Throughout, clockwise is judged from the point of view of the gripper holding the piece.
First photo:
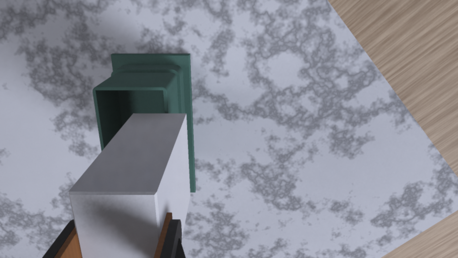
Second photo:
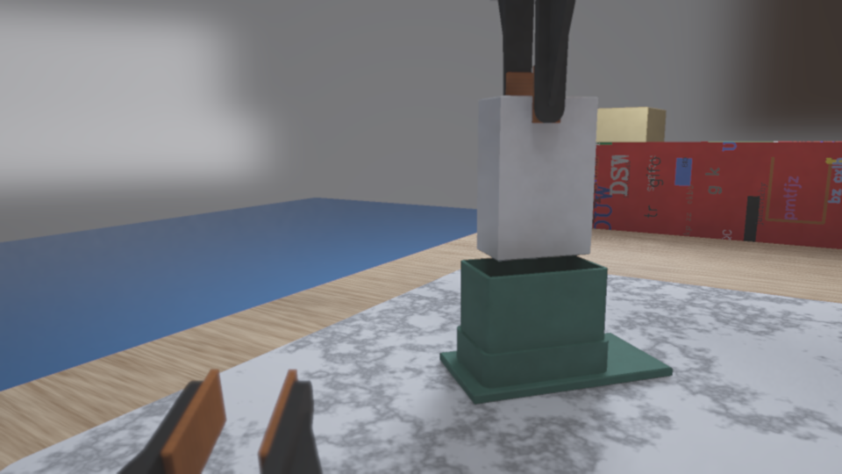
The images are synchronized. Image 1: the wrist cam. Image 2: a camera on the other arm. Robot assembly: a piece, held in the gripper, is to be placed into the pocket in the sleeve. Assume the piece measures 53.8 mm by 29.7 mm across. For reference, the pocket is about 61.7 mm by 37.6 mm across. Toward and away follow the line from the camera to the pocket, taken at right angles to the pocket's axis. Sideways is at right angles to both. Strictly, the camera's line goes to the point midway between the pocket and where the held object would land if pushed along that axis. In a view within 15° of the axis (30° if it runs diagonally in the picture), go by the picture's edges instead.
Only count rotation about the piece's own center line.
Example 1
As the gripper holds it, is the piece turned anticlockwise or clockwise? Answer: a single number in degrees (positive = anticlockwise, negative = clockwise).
0.0
